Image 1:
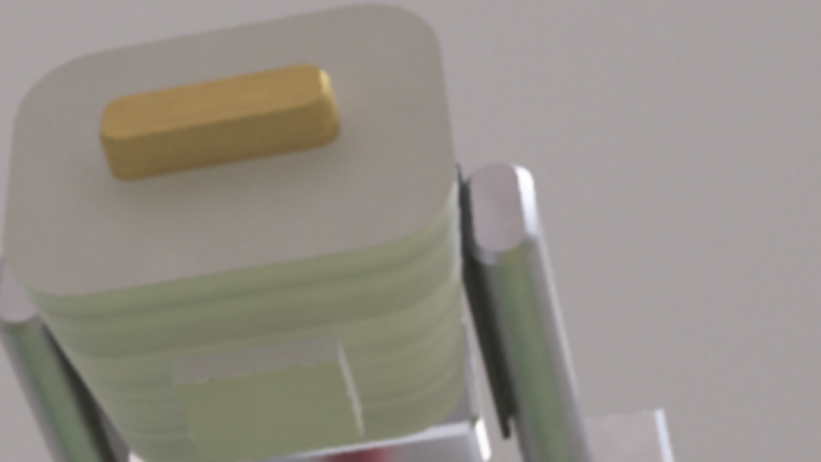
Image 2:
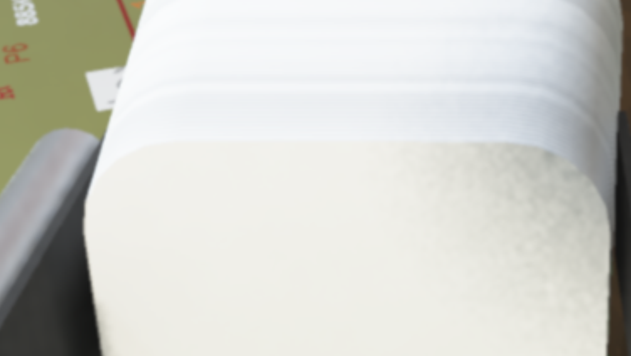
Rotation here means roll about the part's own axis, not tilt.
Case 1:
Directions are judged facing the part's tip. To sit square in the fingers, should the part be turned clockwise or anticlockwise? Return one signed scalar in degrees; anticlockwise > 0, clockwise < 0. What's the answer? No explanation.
-2

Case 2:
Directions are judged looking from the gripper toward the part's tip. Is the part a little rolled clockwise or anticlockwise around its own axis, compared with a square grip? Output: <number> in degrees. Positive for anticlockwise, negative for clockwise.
-2

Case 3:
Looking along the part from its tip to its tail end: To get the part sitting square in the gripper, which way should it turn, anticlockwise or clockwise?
Clockwise

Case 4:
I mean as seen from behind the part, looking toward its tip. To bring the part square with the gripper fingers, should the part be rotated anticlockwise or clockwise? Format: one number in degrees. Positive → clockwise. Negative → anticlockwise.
-2
